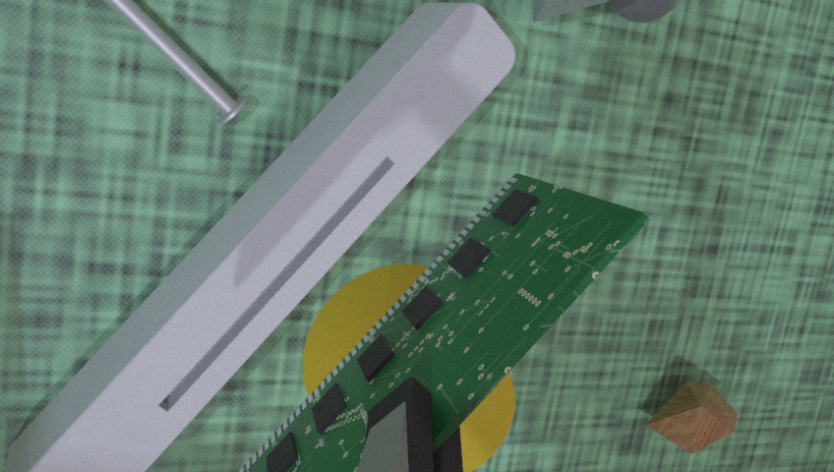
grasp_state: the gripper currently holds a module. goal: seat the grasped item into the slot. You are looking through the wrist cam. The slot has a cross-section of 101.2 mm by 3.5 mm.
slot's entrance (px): (278, 282)
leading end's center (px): (368, 336)
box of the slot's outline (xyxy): [160, 158, 392, 409]
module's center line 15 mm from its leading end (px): (380, 358)
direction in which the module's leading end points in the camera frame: [-0.23, -0.18, 0.96]
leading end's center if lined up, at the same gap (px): (348, 379)
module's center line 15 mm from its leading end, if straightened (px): (391, 363)
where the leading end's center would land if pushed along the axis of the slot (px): (293, 250)

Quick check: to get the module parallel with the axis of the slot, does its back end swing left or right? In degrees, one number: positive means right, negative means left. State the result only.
+8.8

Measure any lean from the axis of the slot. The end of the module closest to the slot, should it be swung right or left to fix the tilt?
It should be swung left.

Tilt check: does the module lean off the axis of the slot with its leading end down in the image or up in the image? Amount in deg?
5.3 degrees down

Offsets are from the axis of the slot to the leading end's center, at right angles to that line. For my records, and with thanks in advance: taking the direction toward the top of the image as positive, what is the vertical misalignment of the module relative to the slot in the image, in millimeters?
+10 mm

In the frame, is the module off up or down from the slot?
up

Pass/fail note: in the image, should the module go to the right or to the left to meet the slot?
To the left
